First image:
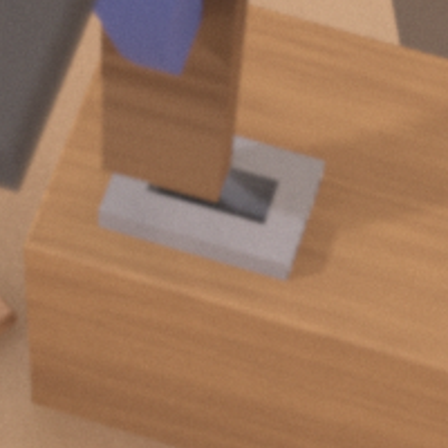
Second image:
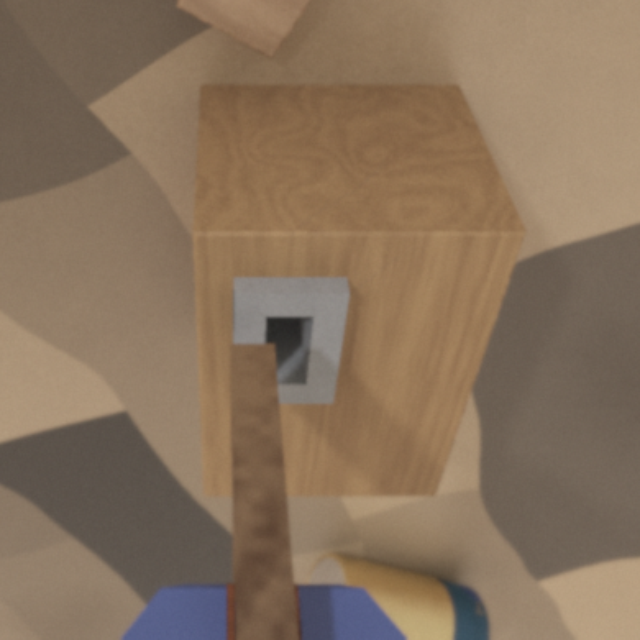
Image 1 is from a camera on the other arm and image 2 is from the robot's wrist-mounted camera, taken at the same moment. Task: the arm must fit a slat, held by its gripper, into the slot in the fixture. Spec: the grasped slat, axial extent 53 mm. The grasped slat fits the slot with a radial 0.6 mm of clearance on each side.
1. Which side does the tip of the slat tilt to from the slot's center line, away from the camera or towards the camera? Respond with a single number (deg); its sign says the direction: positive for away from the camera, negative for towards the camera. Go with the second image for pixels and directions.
1.1

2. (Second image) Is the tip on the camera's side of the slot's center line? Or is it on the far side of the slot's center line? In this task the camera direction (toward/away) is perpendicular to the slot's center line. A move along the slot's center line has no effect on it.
camera's side

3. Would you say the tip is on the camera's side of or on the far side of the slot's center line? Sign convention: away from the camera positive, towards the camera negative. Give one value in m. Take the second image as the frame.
-0.0059

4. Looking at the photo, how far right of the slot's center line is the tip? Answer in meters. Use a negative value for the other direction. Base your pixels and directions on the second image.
-0.0061

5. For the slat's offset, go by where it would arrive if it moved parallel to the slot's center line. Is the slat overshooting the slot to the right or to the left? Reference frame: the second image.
left
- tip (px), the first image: (166, 167)
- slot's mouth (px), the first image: (212, 185)
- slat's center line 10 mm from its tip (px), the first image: (169, 119)
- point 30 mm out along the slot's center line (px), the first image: (229, 41)
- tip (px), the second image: (251, 378)
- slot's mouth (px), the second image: (287, 352)
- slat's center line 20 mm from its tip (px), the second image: (256, 490)
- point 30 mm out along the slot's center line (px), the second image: (299, 511)
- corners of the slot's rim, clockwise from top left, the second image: (266, 316), (313, 316), (306, 385), (262, 385)
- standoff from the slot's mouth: 0.0102 m
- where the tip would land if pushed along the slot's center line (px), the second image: (249, 331)
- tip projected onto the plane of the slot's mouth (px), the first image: (163, 211)
